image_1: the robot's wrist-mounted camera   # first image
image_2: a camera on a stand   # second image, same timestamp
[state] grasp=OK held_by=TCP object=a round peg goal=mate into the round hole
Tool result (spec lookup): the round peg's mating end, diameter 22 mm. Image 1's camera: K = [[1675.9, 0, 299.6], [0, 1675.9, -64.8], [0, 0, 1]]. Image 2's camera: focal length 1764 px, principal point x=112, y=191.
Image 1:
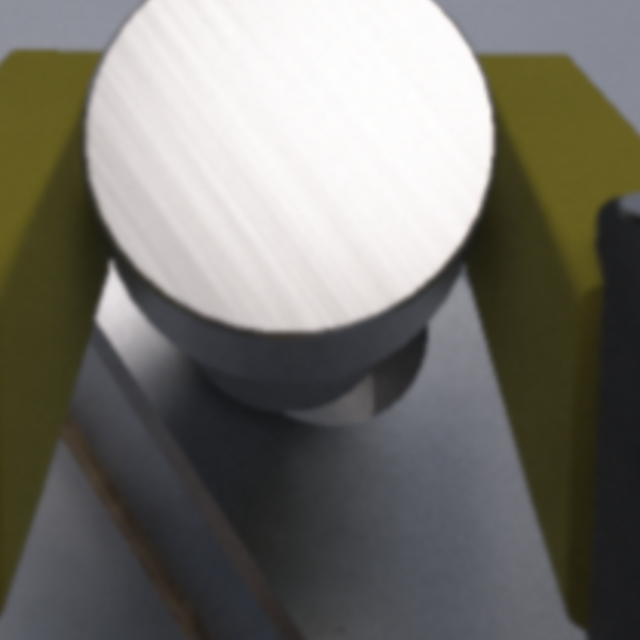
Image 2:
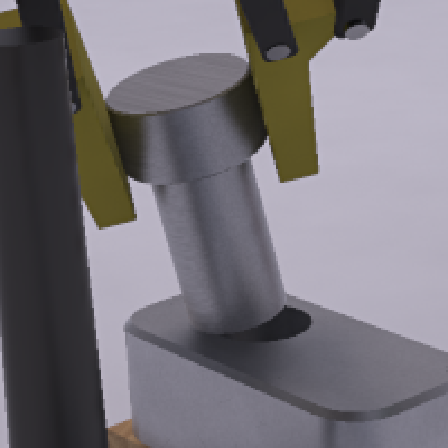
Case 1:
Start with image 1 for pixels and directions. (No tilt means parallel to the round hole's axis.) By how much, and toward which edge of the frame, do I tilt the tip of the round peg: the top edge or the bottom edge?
5.5° toward the bottom edge
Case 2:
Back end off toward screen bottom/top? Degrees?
Toward screen bottom, 5.5°
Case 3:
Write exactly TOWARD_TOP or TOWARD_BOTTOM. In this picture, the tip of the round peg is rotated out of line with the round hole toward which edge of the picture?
TOWARD_TOP
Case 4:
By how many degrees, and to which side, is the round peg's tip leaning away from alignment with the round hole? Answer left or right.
10.8 degrees, right
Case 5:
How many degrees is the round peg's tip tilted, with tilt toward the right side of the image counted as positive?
10.8°
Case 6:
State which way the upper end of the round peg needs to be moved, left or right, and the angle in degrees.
Right, 10.8 degrees
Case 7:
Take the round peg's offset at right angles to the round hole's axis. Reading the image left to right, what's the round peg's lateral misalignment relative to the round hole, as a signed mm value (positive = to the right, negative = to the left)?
-5.1 mm
